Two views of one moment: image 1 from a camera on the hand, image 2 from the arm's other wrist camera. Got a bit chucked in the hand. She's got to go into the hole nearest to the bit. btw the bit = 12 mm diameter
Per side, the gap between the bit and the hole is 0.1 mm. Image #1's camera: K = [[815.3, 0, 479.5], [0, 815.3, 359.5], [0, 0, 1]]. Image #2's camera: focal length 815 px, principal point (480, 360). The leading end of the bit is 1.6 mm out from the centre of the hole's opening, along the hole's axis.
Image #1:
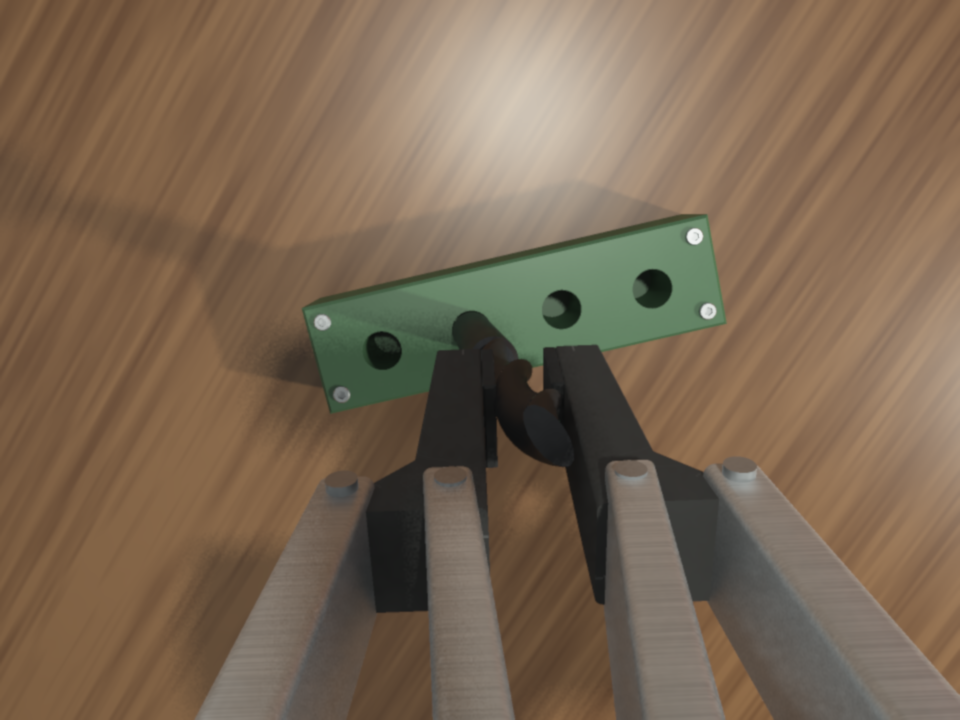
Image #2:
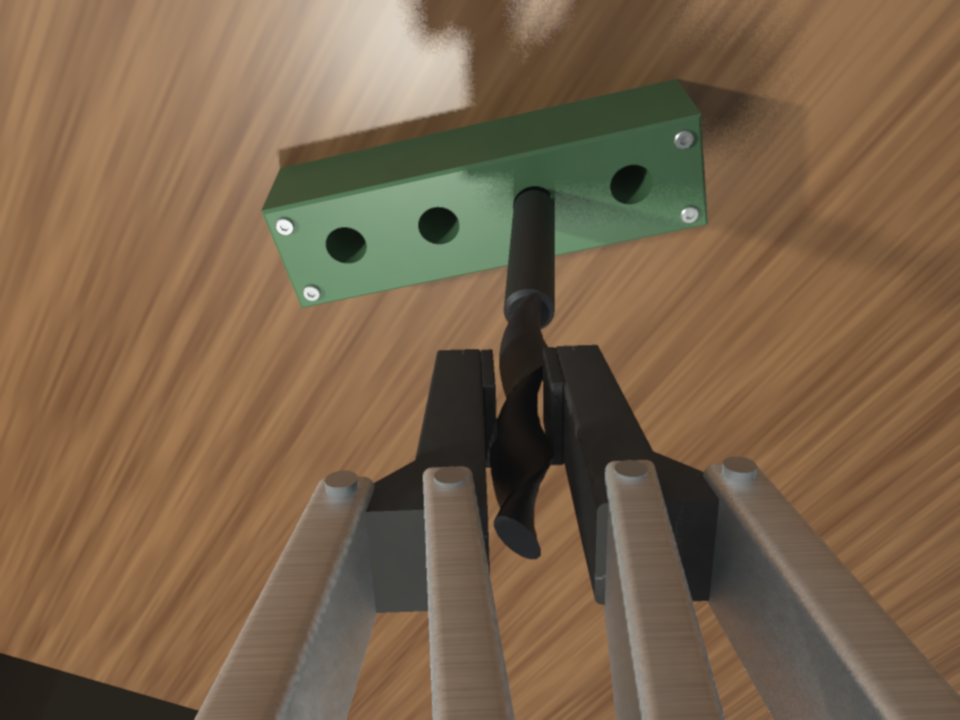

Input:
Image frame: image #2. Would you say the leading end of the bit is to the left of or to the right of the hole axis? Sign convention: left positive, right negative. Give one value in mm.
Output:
0

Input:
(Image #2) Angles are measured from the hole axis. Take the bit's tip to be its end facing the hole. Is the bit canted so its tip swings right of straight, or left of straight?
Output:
Right

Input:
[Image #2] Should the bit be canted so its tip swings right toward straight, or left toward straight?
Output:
Left
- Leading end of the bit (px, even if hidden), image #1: (471, 331)
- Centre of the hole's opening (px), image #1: (471, 330)
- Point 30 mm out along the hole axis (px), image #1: (471, 346)
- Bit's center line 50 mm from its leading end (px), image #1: (491, 358)
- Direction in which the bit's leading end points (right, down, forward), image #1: [-0.11, -0.17, 0.98]
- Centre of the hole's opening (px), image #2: (533, 205)
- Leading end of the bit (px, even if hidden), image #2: (534, 207)
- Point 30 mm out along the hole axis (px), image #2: (542, 255)
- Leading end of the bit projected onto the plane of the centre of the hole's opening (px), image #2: (533, 205)
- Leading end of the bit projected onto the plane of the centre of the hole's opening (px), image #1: (471, 330)
